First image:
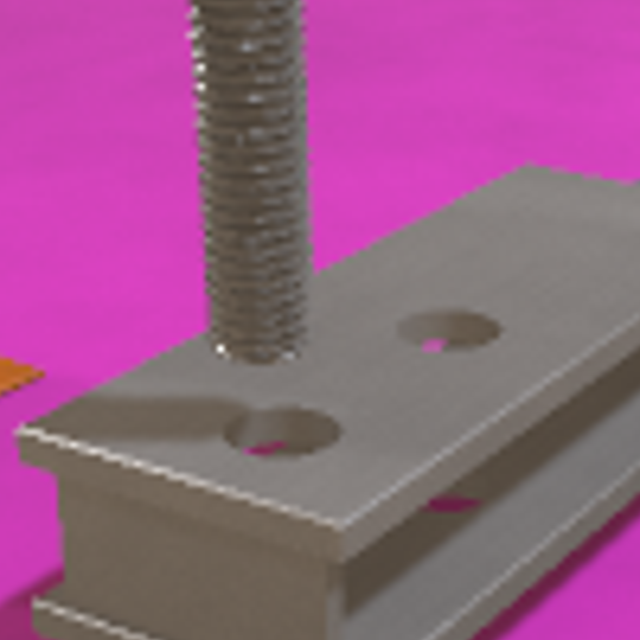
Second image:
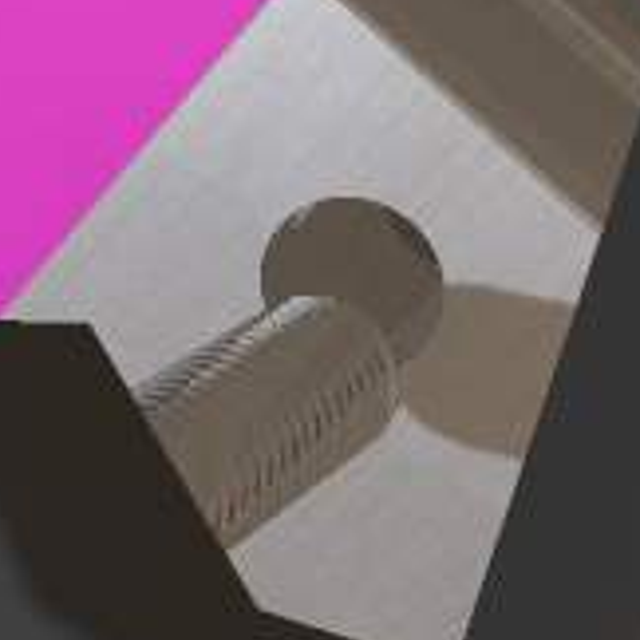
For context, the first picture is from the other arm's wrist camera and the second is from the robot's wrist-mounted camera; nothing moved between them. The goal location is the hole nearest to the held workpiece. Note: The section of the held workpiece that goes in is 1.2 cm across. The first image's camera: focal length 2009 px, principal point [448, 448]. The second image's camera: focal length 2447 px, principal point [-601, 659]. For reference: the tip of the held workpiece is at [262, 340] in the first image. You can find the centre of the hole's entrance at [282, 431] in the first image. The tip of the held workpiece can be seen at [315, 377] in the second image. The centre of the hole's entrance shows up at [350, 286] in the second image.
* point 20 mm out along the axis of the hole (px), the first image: [278, 262]
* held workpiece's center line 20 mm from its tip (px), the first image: [254, 172]
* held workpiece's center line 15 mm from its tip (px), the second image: [225, 437]
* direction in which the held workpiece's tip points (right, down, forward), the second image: [0.64, -0.34, 0.69]
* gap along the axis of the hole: 9.9 mm
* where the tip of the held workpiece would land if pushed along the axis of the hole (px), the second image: [373, 328]
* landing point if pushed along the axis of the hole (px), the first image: [265, 421]
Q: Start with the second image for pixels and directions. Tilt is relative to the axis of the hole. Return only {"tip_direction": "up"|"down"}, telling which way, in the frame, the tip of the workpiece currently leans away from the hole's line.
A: {"tip_direction": "down"}
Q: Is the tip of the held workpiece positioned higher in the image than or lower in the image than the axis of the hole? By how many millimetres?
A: 2.5 mm lower
